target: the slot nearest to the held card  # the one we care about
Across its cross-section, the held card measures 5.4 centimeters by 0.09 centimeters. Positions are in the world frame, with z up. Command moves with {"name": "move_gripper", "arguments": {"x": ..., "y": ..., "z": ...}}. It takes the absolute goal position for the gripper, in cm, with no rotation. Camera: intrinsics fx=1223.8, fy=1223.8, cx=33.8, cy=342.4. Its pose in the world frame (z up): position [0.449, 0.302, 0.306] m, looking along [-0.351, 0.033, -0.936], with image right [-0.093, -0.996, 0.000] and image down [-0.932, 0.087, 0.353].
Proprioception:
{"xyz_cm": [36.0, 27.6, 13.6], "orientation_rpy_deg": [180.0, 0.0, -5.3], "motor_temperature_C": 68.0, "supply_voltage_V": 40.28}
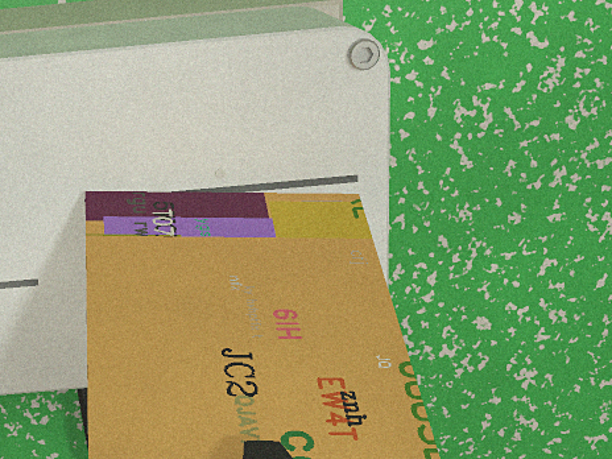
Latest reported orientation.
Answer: [180.0, 0.0, -5.3]

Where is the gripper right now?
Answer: [36.0, 27.6, 13.6]
